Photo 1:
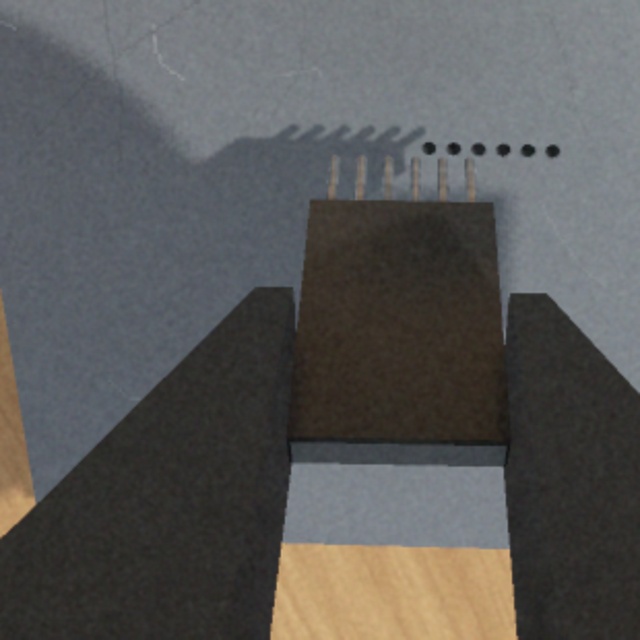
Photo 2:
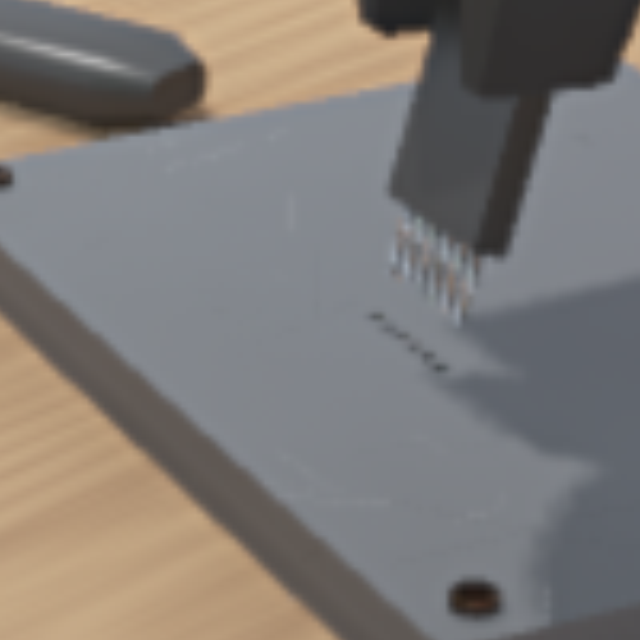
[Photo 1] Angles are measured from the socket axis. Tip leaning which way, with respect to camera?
Toward the camera.
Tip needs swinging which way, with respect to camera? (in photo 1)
Away from the camera.
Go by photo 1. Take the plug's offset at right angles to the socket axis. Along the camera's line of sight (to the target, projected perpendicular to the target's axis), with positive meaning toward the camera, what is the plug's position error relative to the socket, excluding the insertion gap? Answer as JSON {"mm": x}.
{"mm": 3.7}
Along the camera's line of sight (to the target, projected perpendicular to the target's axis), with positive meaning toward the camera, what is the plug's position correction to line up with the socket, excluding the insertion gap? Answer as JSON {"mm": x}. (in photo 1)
{"mm": -3.7}
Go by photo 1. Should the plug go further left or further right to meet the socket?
right
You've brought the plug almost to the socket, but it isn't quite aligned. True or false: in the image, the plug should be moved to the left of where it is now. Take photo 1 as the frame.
False
